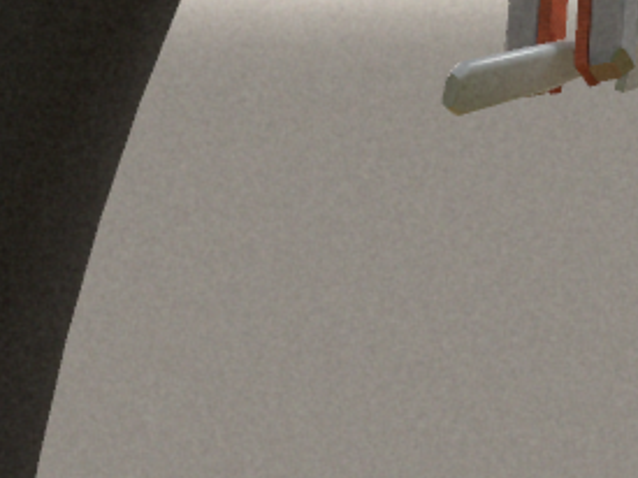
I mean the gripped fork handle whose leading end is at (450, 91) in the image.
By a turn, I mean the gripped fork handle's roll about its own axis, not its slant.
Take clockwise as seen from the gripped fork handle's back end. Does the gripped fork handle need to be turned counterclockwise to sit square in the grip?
no
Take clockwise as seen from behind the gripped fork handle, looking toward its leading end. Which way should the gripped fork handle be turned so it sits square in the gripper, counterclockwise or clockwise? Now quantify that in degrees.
28° clockwise
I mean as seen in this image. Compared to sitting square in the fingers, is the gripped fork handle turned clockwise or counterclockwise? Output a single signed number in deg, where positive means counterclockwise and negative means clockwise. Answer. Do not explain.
-28
